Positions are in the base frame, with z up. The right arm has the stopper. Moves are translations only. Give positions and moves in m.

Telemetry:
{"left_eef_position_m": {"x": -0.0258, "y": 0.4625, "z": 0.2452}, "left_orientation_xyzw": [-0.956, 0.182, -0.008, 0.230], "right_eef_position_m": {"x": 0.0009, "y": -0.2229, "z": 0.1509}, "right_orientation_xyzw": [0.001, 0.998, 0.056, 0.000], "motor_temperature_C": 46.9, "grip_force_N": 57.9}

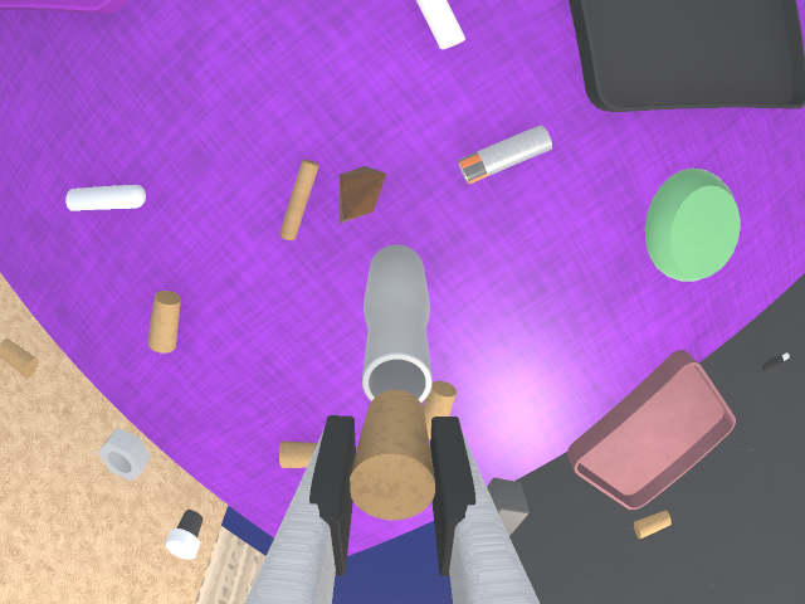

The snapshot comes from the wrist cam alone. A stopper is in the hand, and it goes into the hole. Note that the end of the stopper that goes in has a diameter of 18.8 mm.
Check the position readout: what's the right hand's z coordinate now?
0.1509 m
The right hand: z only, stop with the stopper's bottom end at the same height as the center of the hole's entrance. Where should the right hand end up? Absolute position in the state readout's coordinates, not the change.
{"x": 0.0009, "y": -0.2229, "z": 0.1310}
